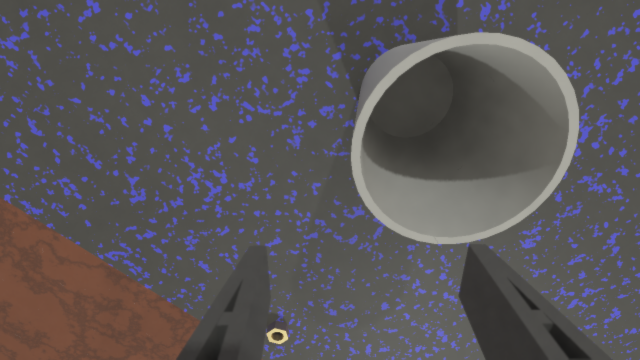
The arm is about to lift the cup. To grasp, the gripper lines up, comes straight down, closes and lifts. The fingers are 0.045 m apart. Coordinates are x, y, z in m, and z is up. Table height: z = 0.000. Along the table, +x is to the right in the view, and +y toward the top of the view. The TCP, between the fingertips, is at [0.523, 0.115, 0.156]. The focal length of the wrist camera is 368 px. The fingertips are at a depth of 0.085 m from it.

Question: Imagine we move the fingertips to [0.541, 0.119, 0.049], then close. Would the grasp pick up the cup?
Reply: Yes.

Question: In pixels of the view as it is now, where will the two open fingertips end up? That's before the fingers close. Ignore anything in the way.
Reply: [330, 120] and [423, 119]

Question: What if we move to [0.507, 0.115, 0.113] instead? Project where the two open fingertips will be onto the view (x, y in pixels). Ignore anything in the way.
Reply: [236, 187] and [370, 186]
